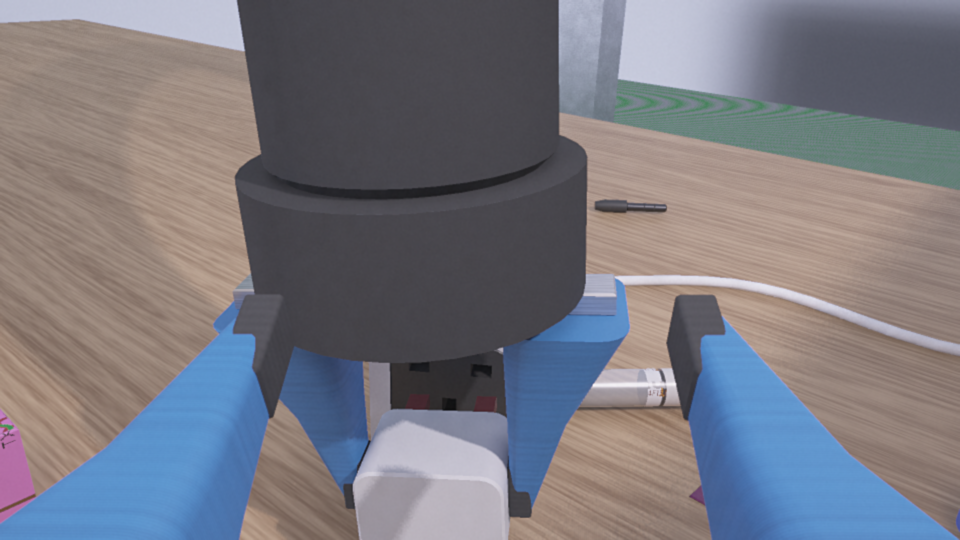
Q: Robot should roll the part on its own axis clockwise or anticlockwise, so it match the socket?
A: clockwise
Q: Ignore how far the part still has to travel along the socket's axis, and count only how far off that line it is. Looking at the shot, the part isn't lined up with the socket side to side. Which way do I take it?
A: Left
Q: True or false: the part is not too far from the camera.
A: True
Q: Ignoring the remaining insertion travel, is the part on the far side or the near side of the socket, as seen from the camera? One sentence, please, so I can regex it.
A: It is on the near side.
